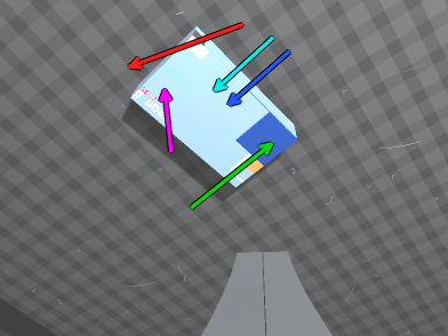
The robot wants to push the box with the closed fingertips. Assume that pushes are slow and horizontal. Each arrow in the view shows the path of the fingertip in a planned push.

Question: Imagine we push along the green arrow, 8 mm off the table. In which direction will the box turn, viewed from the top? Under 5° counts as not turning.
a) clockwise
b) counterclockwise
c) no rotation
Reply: b
